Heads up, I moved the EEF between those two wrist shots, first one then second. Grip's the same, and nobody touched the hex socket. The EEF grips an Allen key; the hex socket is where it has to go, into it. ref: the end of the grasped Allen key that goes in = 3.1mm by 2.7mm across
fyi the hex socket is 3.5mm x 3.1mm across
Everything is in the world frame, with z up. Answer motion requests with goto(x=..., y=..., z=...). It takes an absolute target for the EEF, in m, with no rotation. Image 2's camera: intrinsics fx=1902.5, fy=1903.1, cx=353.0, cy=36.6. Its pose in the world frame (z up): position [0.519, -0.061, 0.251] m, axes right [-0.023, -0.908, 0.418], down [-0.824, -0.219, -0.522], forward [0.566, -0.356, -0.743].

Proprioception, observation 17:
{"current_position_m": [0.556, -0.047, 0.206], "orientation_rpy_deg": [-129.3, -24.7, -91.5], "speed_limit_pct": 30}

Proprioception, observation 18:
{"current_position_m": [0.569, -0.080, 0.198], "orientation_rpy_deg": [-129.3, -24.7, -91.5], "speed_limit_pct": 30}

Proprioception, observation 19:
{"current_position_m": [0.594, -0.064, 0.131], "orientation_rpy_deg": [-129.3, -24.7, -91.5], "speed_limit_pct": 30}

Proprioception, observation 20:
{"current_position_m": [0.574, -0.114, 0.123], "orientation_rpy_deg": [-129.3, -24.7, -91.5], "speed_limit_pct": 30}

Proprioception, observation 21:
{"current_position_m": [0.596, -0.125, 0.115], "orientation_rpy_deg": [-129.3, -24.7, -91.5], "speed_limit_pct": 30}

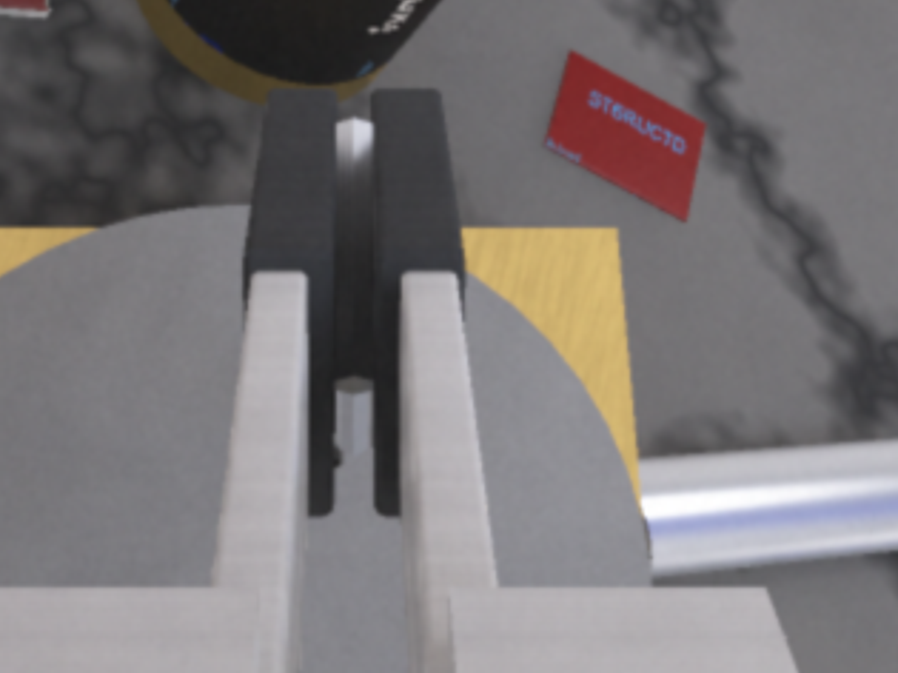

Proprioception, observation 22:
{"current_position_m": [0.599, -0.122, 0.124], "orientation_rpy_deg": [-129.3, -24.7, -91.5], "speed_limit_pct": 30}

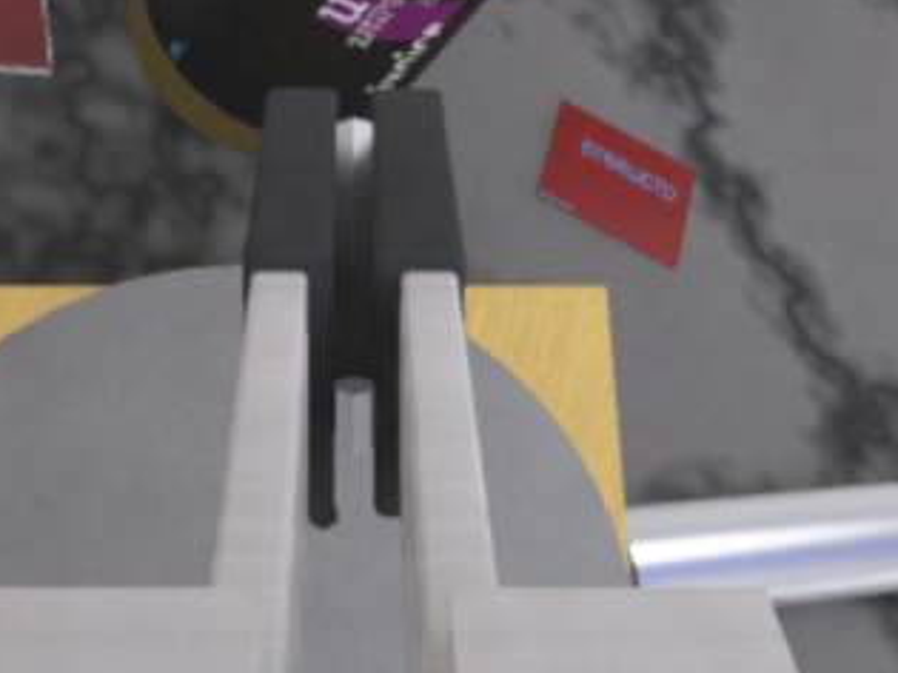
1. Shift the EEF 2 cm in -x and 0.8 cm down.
goto(x=0.579, y=-0.122, z=0.116)
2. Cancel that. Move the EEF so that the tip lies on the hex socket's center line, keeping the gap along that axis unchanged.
goto(x=0.599, y=-0.119, z=0.123)
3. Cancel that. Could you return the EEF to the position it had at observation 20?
goto(x=0.574, y=-0.114, z=0.123)
